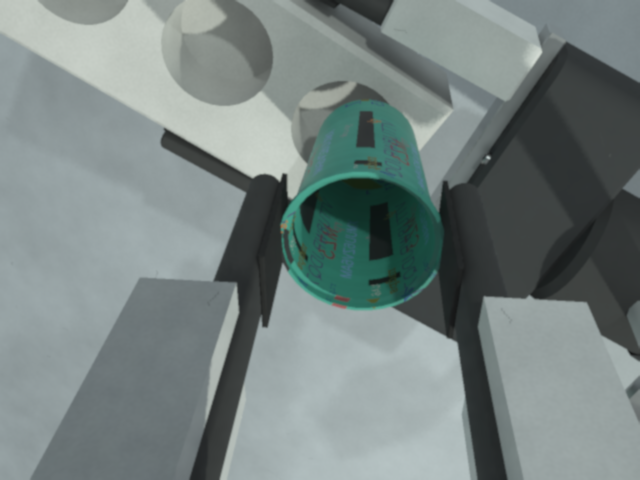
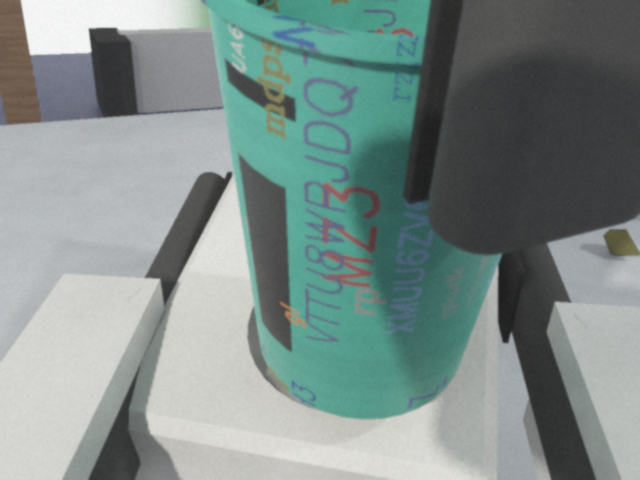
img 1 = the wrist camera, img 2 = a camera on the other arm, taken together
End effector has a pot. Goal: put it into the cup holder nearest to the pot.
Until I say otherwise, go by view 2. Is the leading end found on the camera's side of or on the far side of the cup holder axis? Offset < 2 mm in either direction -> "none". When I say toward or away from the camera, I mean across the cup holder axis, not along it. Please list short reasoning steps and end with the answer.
View 2: leading end at [360, 329], cup holder at [348, 324]
View 1: leading end at [366, 147], cup holder at [343, 132]
Let g be the gap along the axis, d the offset away from view 2's camera, and s the offset to the right in view 2
s ≈ 2.3 mm
In view 2 it looks -0.7 mm out along the axis: 0.64 g + 0.77 d - 0.01 s = -0.7
In view 1 it looks 8.5 mm across the axis (right is positive): -0.96 d + 0.29 s = 8.5
Solving: g = 8.8 mm, d = -8.2 mm
Final answer: Camera's side
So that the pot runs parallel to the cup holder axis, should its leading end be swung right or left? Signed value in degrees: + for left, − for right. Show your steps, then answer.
Leading end at [360, 329]
50 mm back along its center line: [388, 62]
If it were straight, that would be at [369, 62]
The difference has a component of 18.7 px right
At about 8.37 px/mm, that's 18.7 / 8.37 = 2.2 mm
Its tail end leans asin(2.2 / 50) = 3° that way, so its leading end points left
Final answer: -3
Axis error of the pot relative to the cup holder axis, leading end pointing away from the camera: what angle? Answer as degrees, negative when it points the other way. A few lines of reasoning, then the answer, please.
Leading end at [360, 329]
50 mm back along its center line: [388, 62]
If it were straight, that would be at [369, 62]
The difference has a component of 1.3 px away from the camera
At about 3.91 px/mm, that's 1.3 / 3.91 = 0.3 mm
Its tail end leans asin(0.3 / 50) = 0° that way
Final answer: 0
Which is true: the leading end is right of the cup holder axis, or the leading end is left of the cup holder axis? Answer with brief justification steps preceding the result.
Leading end at [360, 329], cup holder at [348, 324]
Gap along the axis ≈ 8.8 mm
Pushed straight in, it lands at [359, 360]
Its miss has a component of 12.1 px right
Scale that way ≈ 5.34 px/mm
Offset = 12.1 / 5.34 = 2.3 mm
Final answer: Right
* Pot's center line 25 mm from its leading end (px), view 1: [364, 180]
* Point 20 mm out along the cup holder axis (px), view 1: [340, 158]
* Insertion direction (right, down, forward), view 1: [0.09, -0.57, 0.82]
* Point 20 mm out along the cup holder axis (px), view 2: [349, 249]
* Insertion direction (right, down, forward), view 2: [0.02, 0.74, 0.67]
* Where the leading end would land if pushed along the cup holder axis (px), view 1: [366, 135]
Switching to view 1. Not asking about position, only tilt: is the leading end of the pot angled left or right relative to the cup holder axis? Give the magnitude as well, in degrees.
1 degree left
